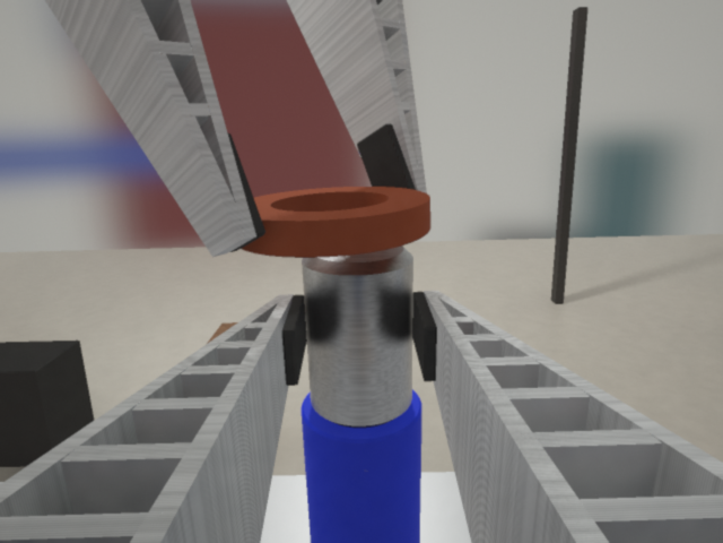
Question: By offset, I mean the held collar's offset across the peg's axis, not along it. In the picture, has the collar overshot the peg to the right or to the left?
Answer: It has overshot to the left.
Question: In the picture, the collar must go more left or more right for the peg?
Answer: More right
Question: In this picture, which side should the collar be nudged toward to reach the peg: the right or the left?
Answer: It should be nudged toward the right.
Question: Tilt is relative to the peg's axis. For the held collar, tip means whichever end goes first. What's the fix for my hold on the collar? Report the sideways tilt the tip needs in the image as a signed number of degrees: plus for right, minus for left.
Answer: -2°
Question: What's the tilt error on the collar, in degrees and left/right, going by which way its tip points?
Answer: 2° right
